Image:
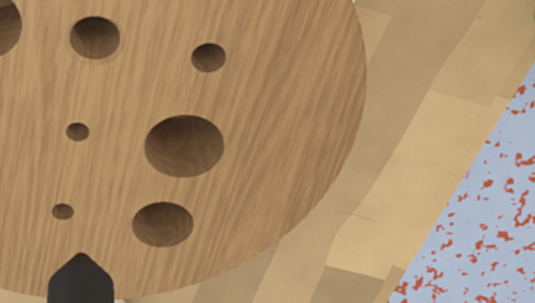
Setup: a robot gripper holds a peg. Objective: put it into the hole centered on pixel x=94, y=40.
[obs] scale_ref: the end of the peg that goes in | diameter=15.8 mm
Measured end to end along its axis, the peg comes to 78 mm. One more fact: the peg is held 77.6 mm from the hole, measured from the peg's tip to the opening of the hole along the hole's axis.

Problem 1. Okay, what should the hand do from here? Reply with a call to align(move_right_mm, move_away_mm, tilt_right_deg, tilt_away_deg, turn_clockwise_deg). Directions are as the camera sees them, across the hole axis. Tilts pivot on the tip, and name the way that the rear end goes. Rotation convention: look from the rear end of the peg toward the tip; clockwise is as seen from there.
align(0.0, -15.0, -2, 0, 0)
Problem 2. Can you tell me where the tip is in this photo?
(81, 257)
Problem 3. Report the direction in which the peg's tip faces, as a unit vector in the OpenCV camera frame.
[-0.04, -0.52, 0.85]
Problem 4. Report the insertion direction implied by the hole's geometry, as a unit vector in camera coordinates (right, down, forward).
[0.00, -0.52, 0.85]
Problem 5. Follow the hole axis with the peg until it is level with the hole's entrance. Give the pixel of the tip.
(92, 79)
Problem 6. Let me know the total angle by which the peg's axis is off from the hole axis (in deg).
2.0°
